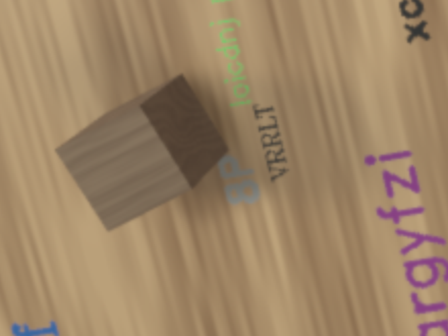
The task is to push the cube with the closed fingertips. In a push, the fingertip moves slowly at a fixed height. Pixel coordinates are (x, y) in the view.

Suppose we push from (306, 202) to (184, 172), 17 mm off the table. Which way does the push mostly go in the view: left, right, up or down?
left

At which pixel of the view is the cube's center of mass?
(146, 149)

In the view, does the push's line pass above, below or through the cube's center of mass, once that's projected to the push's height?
Through it

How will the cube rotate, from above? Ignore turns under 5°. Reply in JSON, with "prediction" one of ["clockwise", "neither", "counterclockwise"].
{"prediction": "neither"}
